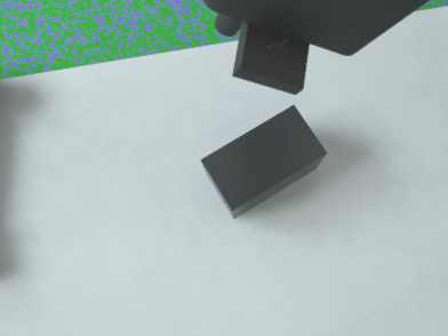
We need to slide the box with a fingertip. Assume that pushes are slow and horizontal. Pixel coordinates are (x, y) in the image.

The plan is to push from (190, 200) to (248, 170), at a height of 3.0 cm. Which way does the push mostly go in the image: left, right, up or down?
right

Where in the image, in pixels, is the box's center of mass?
(262, 164)

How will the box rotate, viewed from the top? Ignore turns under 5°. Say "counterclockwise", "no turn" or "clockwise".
no turn
